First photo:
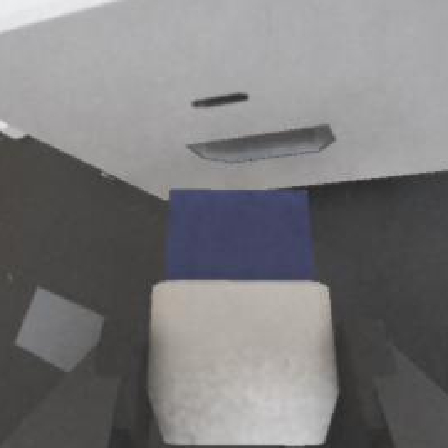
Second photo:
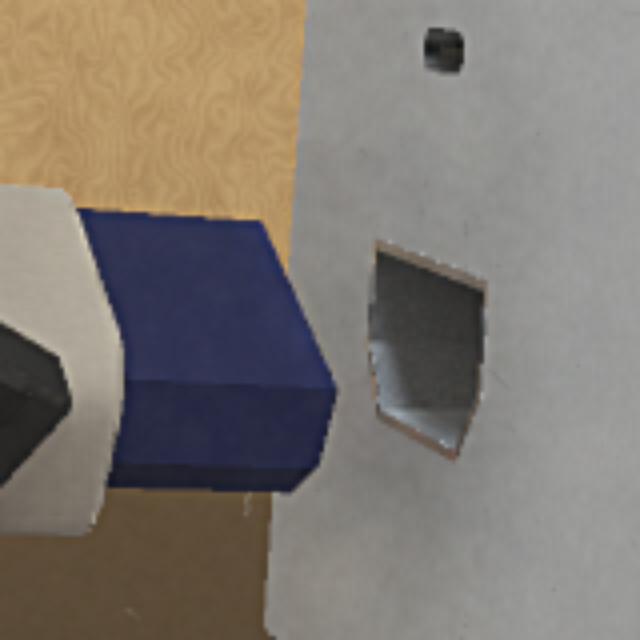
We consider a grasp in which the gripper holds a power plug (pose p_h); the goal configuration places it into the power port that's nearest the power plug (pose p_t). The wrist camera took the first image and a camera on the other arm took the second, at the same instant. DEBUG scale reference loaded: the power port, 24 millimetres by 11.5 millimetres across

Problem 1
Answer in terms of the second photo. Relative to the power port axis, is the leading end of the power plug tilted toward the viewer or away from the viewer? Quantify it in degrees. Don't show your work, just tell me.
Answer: 1.0 deg away
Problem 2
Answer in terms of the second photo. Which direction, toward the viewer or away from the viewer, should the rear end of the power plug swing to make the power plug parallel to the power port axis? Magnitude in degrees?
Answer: 1.0 deg away
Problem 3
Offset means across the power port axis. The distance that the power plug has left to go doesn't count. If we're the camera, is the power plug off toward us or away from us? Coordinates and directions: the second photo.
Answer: away from us
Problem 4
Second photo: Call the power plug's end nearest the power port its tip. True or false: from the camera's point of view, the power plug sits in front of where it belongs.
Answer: False
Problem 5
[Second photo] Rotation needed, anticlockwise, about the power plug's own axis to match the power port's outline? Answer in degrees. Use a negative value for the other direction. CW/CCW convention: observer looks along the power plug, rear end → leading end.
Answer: 22.8
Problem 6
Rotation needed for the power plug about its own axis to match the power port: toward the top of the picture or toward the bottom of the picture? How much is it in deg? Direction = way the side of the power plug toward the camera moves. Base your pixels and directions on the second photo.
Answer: 22.8 deg up
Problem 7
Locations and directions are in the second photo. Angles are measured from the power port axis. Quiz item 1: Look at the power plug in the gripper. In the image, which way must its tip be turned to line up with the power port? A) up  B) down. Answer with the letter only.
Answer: A
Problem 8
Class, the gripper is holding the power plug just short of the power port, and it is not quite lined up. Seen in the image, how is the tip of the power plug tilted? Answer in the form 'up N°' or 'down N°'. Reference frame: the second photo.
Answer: down 2.0°
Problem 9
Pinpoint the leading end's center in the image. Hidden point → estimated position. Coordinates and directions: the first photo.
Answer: (236, 197)
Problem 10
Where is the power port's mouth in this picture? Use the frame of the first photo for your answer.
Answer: (263, 146)
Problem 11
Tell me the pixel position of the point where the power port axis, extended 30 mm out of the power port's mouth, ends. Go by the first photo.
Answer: (273, 335)
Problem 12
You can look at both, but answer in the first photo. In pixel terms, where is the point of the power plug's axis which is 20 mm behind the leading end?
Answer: (239, 321)
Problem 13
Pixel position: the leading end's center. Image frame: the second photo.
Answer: (285, 366)
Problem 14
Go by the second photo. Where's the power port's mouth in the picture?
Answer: (422, 349)
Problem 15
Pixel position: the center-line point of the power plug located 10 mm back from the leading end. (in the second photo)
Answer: (147, 359)
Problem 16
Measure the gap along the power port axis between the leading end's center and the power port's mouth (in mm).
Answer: 8
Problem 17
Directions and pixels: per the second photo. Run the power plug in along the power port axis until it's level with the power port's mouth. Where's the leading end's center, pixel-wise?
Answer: (393, 367)
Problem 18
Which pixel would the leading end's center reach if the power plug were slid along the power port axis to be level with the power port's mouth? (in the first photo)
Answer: (235, 155)
